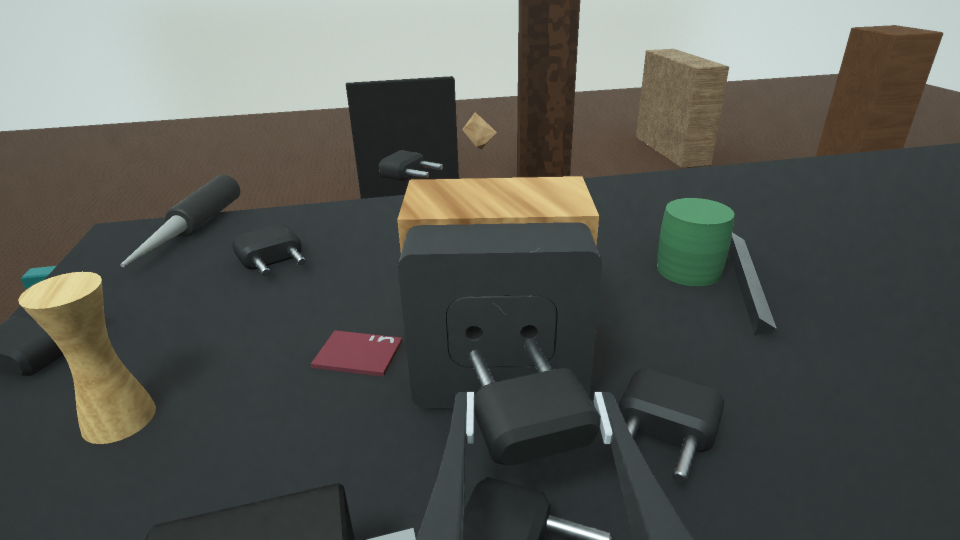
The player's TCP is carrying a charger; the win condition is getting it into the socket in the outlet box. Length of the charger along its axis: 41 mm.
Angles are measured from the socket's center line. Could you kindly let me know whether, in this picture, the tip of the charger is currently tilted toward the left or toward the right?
The tip is tilted toward the left.
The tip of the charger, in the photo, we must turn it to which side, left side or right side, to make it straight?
right
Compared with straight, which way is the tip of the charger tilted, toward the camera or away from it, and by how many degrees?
Toward the camera, 6°
